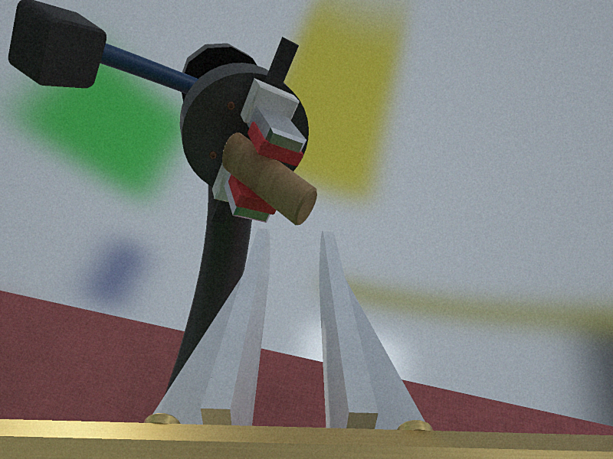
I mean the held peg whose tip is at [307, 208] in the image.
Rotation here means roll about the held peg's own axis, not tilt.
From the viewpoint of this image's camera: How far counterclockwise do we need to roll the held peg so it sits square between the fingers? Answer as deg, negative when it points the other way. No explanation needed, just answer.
-16
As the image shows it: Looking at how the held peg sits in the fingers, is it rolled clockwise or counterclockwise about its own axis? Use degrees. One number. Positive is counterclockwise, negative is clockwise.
+16
